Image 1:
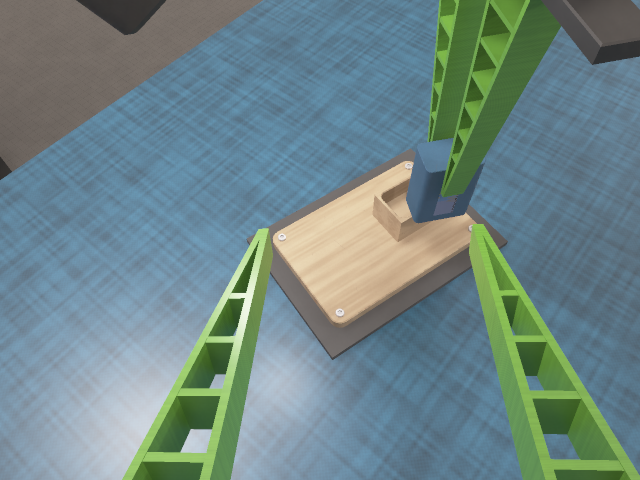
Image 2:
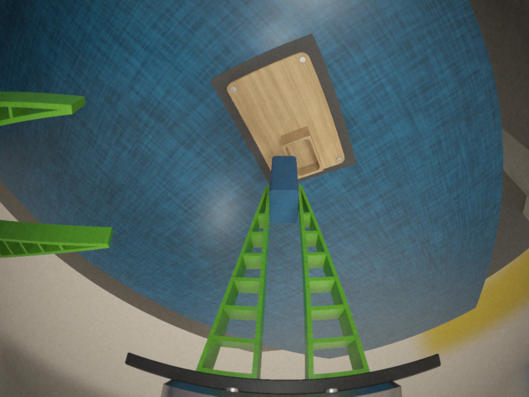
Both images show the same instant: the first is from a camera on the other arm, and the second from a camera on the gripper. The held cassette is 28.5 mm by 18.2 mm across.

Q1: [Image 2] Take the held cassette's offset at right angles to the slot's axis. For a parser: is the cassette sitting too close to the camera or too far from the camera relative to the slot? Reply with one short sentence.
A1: It is too far from the camera.

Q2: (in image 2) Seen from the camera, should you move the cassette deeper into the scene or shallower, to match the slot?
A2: Shallower

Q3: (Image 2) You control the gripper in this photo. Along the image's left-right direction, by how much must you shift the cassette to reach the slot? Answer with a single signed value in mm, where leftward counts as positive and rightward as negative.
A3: -15.6 mm

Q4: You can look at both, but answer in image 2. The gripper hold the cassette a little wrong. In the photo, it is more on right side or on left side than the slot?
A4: Left side

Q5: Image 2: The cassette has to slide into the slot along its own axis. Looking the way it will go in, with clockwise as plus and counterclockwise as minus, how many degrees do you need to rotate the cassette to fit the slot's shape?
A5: -22°

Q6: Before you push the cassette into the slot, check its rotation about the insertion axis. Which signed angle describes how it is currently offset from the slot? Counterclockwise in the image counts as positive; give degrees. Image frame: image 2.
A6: -22°
